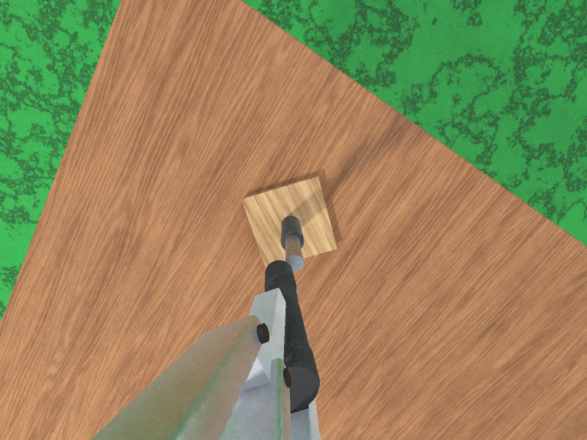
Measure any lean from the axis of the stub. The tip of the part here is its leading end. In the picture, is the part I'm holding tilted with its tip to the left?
Yes

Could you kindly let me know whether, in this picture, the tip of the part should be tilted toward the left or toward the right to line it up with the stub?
The tip should be tilted toward the right.

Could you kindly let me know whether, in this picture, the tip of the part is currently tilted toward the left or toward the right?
The tip is tilted toward the left.

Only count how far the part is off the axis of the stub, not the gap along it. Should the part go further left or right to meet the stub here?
right

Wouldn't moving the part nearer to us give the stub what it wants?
Yes

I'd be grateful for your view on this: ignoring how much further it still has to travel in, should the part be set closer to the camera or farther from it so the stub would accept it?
closer

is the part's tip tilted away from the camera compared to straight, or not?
yes
